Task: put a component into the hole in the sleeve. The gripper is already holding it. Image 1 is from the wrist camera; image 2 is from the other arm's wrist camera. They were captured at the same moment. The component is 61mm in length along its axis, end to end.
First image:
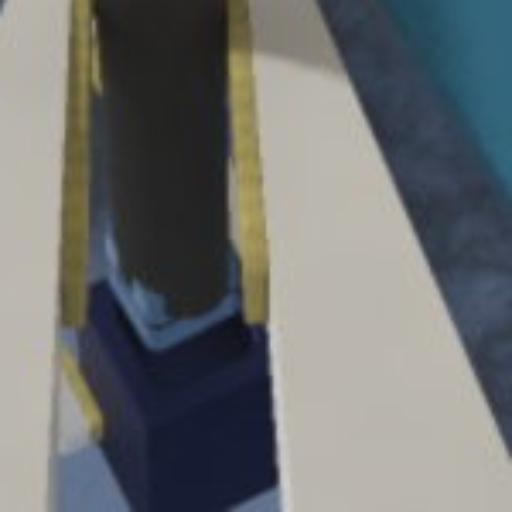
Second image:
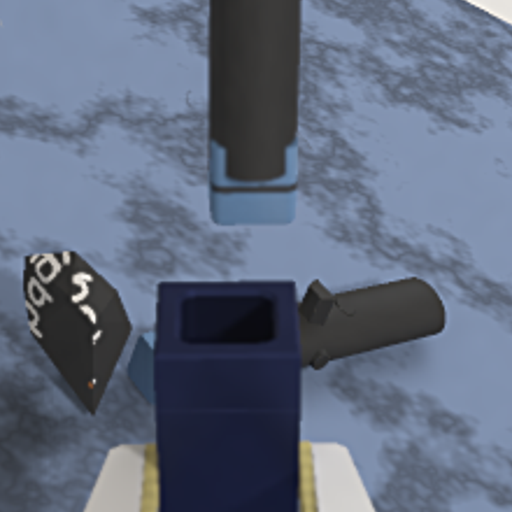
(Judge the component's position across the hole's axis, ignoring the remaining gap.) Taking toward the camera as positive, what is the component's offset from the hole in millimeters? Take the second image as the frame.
-3.1 mm
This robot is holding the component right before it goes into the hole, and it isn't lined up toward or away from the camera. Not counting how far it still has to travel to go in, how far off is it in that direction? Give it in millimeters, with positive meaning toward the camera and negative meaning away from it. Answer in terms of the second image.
-3.1 mm
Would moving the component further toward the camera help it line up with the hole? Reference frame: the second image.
Yes
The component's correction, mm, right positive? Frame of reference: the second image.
-2.6 mm
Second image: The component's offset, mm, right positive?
2.6 mm
